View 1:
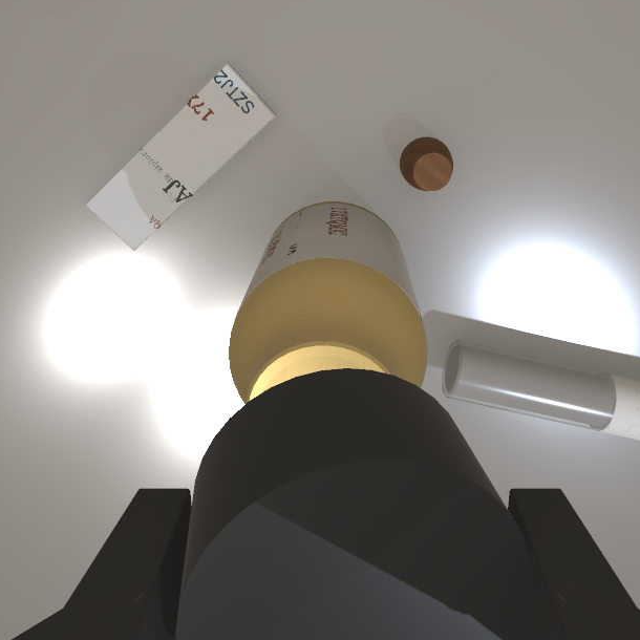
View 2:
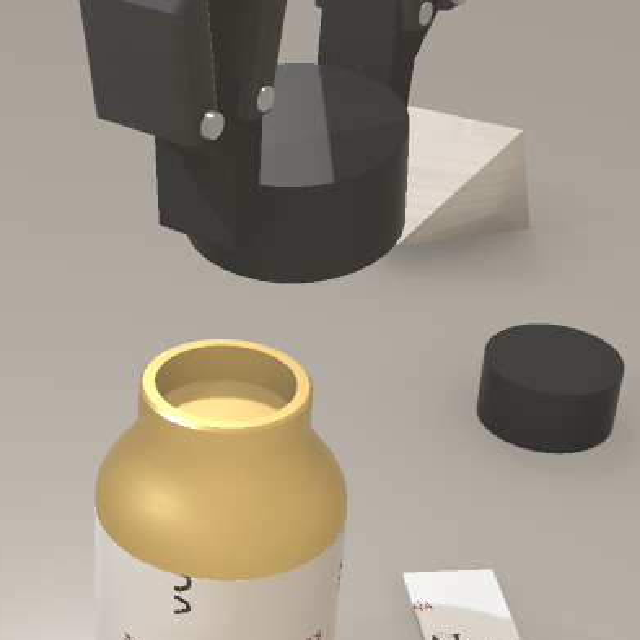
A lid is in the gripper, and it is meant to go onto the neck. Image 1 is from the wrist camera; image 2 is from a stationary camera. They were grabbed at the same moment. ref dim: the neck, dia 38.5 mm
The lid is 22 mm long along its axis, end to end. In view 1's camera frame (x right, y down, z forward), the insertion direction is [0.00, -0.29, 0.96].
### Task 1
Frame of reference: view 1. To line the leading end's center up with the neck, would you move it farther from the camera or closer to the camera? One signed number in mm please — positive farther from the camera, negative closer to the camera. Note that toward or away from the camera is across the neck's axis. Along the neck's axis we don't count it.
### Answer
17

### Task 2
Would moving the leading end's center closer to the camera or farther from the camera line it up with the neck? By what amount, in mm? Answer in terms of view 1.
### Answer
17 mm farther
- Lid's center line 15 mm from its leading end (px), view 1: [352, 569]
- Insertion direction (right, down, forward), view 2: [-0.01, 0.84, 0.54]

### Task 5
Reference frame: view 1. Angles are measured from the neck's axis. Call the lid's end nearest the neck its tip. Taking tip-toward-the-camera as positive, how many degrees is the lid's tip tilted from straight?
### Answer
-2 degrees

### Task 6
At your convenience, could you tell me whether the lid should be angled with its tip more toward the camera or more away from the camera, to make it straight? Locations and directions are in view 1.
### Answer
Toward
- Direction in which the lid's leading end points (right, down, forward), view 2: [0.07, 0.75, 0.65]
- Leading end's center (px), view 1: [336, 494]
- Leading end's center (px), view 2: [293, 217]
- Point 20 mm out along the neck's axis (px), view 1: [320, 469]
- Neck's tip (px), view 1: [324, 414]
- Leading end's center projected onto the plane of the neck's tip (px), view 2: [280, 415]
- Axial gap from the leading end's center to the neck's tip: 47 mm
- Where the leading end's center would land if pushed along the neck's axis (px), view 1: [340, 351]
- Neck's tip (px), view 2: [226, 381]
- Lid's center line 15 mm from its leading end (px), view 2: [293, 153]

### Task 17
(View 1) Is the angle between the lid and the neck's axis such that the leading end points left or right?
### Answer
Left

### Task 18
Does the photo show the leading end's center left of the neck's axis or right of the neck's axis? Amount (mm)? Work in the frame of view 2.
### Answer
12 mm right

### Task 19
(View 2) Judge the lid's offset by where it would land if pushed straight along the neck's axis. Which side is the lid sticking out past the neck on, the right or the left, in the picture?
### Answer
right
